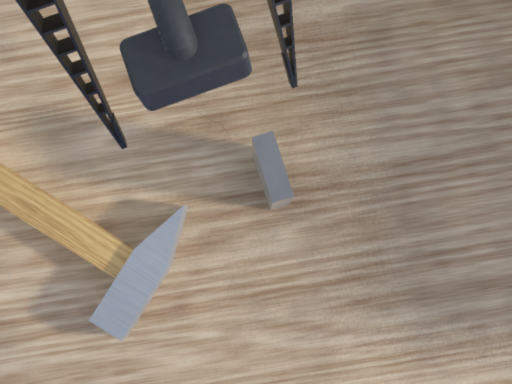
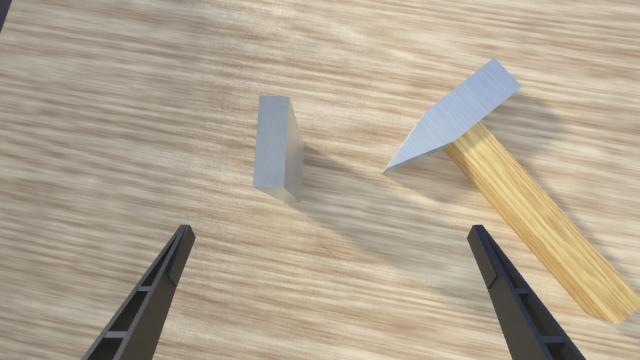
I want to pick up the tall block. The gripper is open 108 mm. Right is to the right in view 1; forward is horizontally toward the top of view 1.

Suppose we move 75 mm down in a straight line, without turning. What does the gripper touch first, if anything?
Nothing
